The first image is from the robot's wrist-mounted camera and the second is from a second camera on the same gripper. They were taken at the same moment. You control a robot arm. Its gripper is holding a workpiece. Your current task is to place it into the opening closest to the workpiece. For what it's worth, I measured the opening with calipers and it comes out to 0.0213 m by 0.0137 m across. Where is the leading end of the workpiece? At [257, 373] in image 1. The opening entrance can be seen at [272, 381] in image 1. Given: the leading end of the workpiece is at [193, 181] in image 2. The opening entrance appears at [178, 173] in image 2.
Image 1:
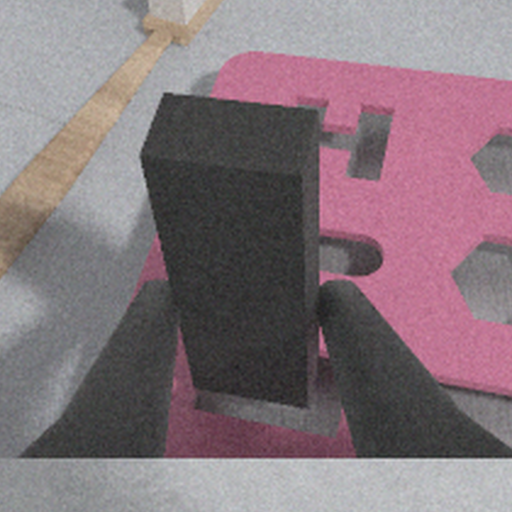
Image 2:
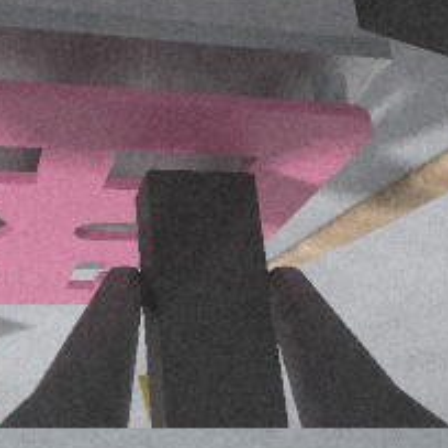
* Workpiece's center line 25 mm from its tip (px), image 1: [246, 278]
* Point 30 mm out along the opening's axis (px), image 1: [264, 259]
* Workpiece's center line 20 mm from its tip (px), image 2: [206, 306]
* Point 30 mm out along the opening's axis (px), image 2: [195, 367]
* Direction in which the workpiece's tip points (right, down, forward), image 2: [-0.09, -0.91, 0.40]
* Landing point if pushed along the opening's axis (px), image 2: [192, 174]
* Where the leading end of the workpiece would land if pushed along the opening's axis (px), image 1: [257, 377]

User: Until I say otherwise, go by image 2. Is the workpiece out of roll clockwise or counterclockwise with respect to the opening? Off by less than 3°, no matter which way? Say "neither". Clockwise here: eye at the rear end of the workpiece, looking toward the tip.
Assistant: neither

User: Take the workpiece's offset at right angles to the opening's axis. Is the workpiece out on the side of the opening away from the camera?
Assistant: Yes

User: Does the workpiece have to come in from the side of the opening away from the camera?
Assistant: Yes

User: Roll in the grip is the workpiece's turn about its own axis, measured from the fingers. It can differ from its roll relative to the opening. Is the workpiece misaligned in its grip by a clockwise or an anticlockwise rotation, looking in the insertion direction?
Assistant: Clockwise

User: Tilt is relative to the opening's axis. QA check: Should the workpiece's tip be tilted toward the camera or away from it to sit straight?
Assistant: The tip should be tilted 2° toward the camera.

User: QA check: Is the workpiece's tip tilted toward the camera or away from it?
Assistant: The tip is tilted 2° away from the camera.

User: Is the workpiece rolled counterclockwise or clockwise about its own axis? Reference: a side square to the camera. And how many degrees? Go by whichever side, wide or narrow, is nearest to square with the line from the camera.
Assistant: 17° clockwise

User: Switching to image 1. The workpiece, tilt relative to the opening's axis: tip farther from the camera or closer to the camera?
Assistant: Farther
